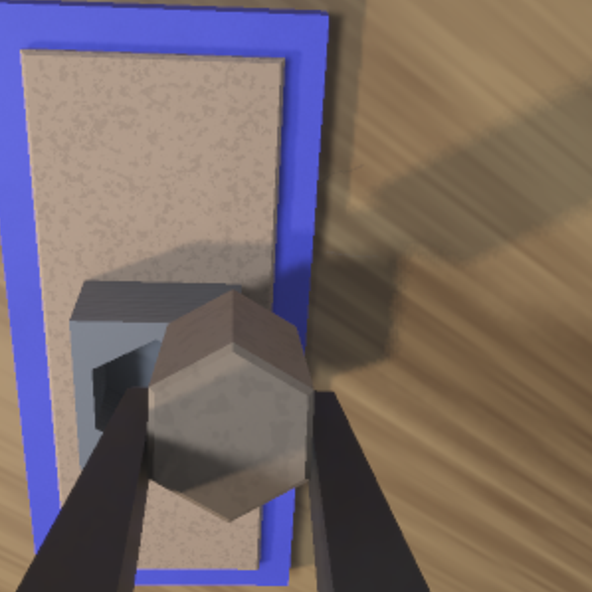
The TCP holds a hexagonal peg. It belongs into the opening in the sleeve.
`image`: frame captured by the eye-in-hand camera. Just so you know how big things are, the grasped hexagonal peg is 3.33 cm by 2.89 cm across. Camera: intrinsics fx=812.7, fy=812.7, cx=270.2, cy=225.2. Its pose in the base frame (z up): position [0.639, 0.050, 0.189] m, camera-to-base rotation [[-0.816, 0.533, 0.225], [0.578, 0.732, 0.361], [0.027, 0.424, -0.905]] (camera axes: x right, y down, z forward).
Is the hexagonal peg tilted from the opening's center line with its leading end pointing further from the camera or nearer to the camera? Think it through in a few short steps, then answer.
If it were straight, the hexagonal peg would be seen about 34° from end-on
It's seen about 18° from end-on
Its back end leans 34 - 18 = 16° nearer to the camera, so its leading end points further from the camera
=> Further
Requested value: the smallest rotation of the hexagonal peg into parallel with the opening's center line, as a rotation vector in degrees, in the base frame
[-13, 11, 0]
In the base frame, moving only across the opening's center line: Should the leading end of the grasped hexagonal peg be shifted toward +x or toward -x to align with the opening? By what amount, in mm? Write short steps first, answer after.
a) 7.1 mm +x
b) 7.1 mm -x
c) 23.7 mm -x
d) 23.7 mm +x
Move to the right ≈ -16.3 mm, along [-0.74, 0.67, 0.00]
Move further from the camera ≈ 17.4 mm, along [0.67, 0.74, 0.00]
x: -16.3 × -0.74 + 17.4 × 0.67 = 23.7 mm
=> d
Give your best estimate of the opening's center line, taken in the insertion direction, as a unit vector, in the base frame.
[0.00, 0.00, -1.00]
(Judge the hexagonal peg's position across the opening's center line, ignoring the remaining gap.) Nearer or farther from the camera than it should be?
nearer
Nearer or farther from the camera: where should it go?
farther
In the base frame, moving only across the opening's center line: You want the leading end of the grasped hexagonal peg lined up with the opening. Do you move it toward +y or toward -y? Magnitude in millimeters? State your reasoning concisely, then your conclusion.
Move to the right ≈ -16.3 mm, along [-0.74, 0.67, 0.00]
Move further from the camera ≈ 17.4 mm, along [0.67, 0.74, 0.00]
y: -16.3 × 0.67 + 17.4 × 0.74 = 2.0 mm
=> 2.0 mm +y
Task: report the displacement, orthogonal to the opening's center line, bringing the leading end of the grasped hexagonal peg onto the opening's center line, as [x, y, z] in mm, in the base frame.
[23.8, 2.0, 0.0]
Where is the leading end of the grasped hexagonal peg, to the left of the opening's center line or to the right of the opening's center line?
Right
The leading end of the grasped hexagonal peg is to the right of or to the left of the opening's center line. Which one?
Right
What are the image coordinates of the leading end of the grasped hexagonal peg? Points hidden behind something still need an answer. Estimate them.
[231, 359]
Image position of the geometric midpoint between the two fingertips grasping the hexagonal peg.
[231, 406]
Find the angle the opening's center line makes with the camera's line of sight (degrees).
38
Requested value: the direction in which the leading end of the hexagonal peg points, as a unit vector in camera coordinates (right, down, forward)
[-0.05, -0.14, 0.99]
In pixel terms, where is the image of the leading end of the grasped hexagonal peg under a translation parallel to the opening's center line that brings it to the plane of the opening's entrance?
[231, 346]
